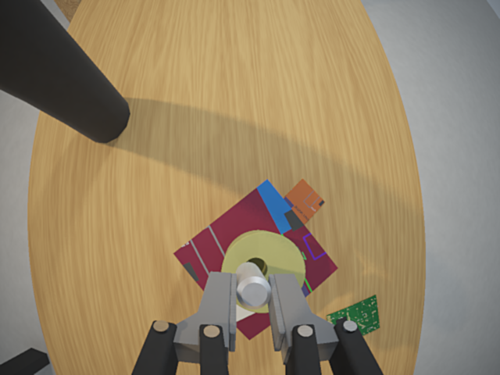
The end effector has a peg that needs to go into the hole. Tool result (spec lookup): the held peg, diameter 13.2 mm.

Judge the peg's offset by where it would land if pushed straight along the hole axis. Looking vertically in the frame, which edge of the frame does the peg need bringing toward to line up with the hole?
The top edge
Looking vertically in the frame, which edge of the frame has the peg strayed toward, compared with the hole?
The bottom edge
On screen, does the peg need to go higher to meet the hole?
Yes
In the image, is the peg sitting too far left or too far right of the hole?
Left
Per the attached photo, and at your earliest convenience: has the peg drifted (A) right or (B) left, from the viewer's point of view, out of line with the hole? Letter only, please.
B
